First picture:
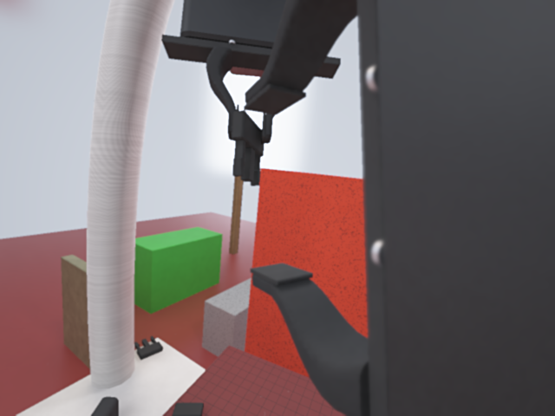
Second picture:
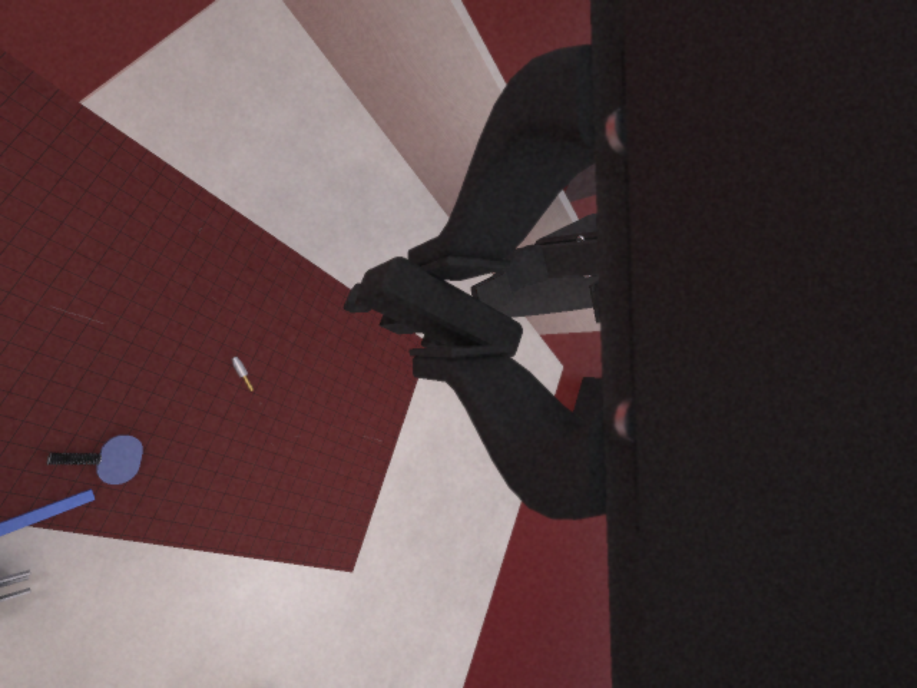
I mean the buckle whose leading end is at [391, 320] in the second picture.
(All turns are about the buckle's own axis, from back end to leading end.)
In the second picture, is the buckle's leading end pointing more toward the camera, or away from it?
Away
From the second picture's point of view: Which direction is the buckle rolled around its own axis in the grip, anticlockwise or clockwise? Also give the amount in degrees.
26° clockwise
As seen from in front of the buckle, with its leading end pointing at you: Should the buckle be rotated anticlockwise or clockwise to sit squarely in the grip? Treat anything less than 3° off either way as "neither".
Clockwise
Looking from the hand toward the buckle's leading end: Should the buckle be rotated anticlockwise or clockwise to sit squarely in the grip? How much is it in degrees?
26° anticlockwise
